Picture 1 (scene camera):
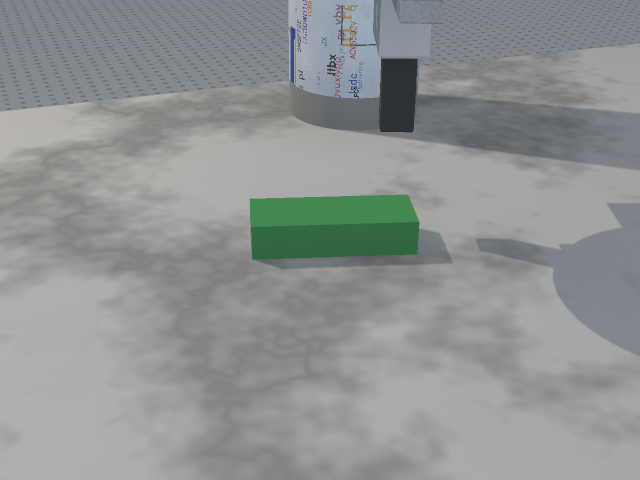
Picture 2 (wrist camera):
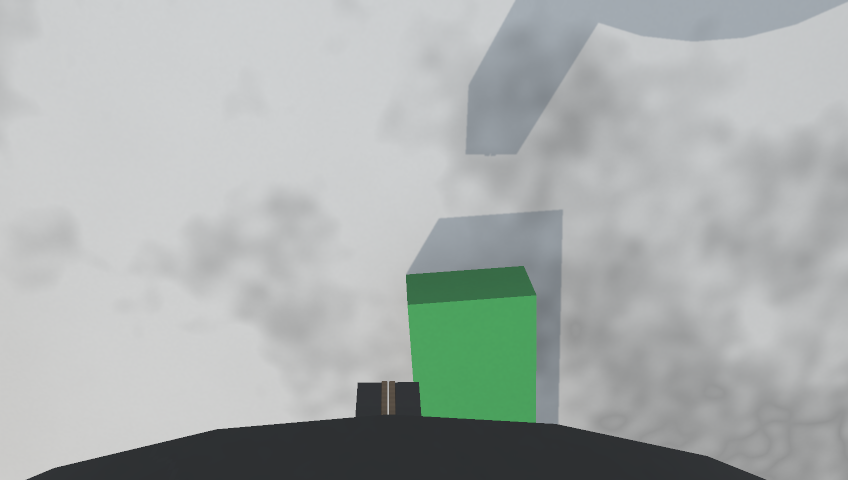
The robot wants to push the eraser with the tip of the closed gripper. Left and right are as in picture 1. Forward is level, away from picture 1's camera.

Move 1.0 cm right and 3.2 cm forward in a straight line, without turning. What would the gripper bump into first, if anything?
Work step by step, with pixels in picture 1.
Path of the gripper's tip: (395, 128) to (416, 98)
Height above the table: 3.5 cm to 3.5 cm
Nothing is in the way.
Answer: Nothing
